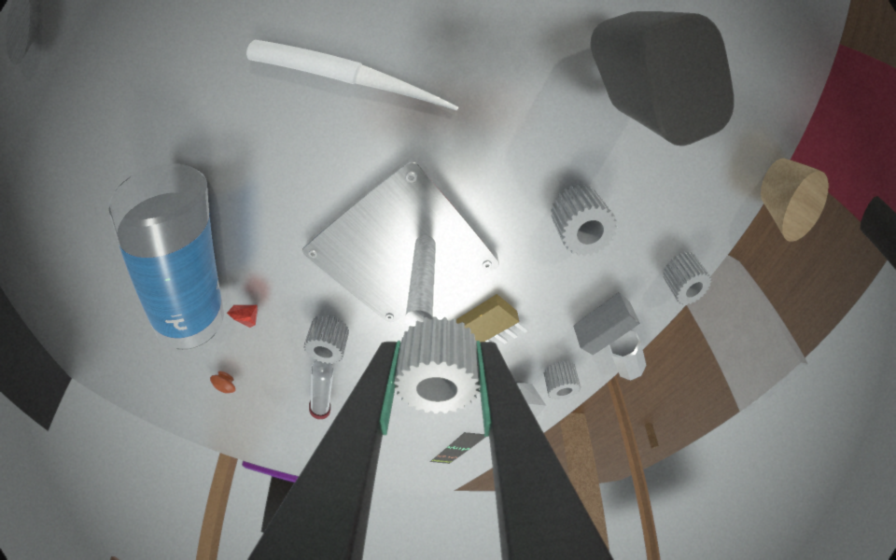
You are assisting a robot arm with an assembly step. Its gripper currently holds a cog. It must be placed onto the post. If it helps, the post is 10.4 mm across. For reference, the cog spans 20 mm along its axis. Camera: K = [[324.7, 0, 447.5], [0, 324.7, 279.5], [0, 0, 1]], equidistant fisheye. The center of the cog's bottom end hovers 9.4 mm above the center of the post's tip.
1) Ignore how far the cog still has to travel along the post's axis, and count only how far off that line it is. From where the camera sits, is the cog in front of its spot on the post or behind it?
behind
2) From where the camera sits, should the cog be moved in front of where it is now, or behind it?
in front
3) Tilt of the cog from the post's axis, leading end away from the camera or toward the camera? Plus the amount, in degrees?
away, 9 degrees
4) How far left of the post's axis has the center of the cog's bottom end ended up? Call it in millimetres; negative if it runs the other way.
-7.6
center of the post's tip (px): (419, 319)
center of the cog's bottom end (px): (438, 344)
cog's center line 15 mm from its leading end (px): (437, 377)
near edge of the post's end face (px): (419, 310)
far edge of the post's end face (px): (418, 328)
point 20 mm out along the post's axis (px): (415, 365)
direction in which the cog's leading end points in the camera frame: [0.01, -0.54, 0.84]
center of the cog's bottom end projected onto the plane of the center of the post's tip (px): (439, 324)
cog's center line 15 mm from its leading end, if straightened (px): (438, 381)
